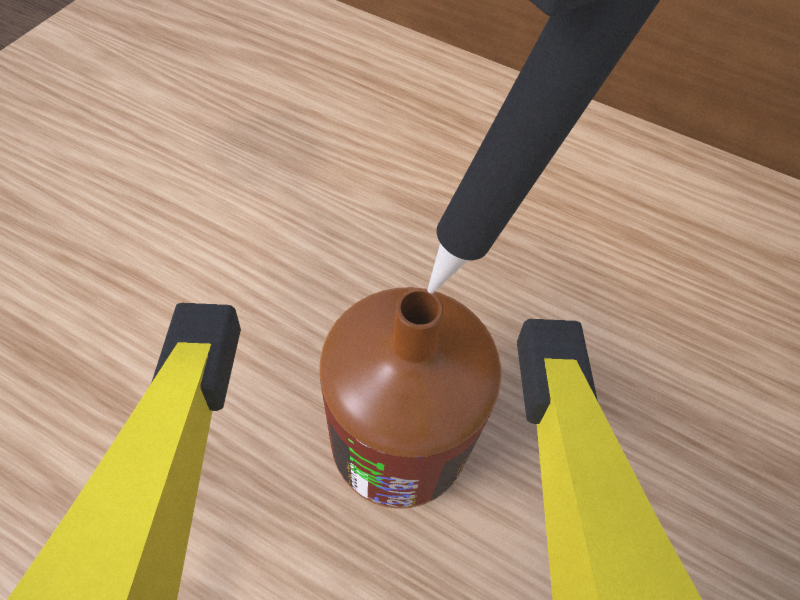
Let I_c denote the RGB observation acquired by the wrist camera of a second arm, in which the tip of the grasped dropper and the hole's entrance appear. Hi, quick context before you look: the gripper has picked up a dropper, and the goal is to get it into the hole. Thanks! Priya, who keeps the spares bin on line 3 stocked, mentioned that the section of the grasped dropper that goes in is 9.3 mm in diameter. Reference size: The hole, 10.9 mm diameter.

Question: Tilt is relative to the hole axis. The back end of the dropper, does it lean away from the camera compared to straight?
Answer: Yes

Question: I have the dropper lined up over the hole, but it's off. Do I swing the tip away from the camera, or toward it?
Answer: Away from the camera.

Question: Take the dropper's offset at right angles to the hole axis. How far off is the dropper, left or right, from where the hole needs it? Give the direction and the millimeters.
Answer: 2 mm right

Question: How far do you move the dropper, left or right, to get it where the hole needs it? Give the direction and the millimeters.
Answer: 2 mm left

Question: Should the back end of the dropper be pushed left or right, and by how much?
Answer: Left, 14°

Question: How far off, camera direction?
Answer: 3 mm too close to the camera.

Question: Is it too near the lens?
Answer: Yes

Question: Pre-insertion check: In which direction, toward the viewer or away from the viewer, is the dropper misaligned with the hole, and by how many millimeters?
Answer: Toward the viewer, 3 mm
